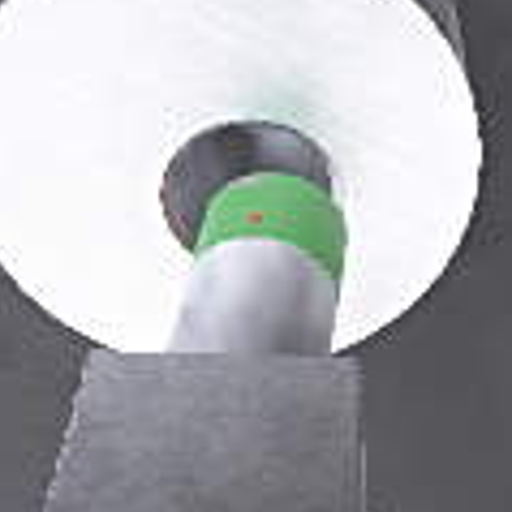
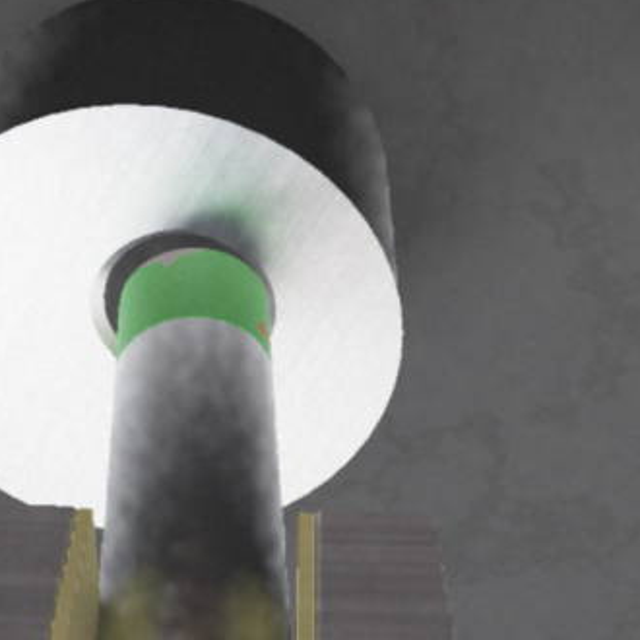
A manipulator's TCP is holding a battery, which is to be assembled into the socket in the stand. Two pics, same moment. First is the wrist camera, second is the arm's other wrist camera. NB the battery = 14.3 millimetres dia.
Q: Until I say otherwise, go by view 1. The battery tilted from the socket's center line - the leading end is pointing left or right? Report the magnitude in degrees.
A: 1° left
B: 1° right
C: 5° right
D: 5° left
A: C
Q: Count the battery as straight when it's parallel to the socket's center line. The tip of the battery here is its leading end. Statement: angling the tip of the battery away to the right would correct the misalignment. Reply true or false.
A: false
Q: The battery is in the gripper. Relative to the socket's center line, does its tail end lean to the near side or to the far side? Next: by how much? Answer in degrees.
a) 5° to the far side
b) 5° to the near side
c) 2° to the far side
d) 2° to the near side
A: a
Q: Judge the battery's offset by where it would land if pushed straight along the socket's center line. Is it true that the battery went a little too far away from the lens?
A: Yes
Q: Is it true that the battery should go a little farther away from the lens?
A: No
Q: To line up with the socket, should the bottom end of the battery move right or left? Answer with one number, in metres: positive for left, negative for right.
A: 0.0027
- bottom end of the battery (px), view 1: [277, 229]
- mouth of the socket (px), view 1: [252, 200]
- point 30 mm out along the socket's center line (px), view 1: [231, 397]
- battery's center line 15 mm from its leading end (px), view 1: [254, 331]
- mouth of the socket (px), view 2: [183, 309]
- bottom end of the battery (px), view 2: [194, 305]
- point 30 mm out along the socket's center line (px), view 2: [152, 518]
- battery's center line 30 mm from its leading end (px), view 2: [193, 546]
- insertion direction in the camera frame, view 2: [0.03, -0.47, 0.88]
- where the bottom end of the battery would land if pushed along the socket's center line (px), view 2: [196, 287]
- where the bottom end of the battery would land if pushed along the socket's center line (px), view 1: [278, 212]
